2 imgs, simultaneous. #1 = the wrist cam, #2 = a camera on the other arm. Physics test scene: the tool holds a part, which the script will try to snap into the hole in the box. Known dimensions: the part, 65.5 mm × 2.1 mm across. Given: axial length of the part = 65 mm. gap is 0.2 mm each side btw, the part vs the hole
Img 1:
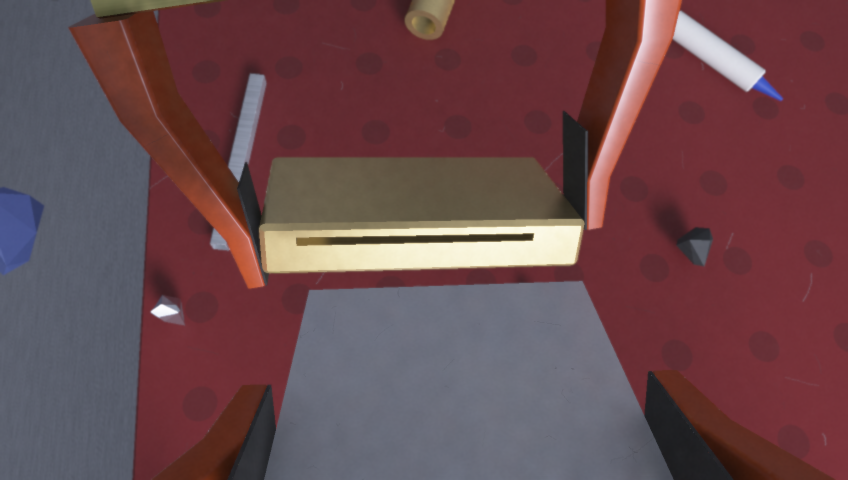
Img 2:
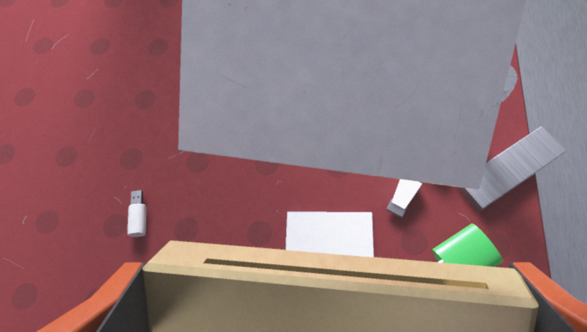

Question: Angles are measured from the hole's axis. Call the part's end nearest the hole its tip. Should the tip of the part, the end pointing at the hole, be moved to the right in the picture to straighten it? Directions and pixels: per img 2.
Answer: Yes

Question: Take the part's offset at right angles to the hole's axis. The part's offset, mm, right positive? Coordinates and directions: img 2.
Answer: -3.5 mm

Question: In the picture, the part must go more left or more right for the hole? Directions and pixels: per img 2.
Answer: More right

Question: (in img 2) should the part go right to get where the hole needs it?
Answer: yes
